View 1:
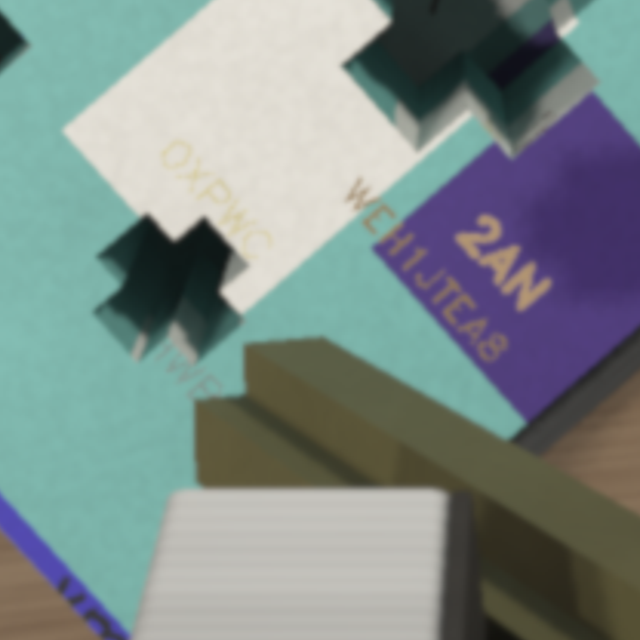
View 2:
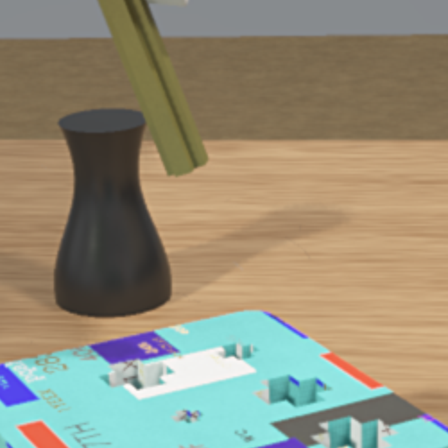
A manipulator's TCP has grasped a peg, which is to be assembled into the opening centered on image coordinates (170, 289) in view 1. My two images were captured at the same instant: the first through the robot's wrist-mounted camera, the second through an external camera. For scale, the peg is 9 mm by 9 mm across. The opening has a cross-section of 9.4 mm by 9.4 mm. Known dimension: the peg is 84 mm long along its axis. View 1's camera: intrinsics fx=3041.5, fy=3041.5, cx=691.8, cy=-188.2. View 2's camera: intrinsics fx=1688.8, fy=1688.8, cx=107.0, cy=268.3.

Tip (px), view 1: (284, 431)
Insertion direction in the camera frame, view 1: [-0.09, -0.06, 0.99]
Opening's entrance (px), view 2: (237, 351)
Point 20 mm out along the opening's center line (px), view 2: (235, 269)
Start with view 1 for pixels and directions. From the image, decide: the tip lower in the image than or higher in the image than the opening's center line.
Higher
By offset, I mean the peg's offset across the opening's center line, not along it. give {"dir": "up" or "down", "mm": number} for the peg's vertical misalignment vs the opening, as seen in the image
{"dir": "up", "mm": 3}
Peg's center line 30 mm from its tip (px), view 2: (138, 42)
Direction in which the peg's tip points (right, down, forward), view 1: [-0.40, -0.01, 0.92]
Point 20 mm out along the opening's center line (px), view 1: (141, 365)
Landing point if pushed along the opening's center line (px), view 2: (196, 353)
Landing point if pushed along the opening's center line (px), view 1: (316, 246)
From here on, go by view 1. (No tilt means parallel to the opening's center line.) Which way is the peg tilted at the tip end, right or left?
Left
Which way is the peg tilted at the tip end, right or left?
Left
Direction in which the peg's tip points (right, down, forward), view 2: [0.37, 0.89, 0.28]
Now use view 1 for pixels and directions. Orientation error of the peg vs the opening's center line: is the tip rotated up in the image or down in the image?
Down
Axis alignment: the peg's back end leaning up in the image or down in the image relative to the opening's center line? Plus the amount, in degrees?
Up, 3°
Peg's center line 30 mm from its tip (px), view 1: (492, 575)
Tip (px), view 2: (188, 167)
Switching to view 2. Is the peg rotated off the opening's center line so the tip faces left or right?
Right
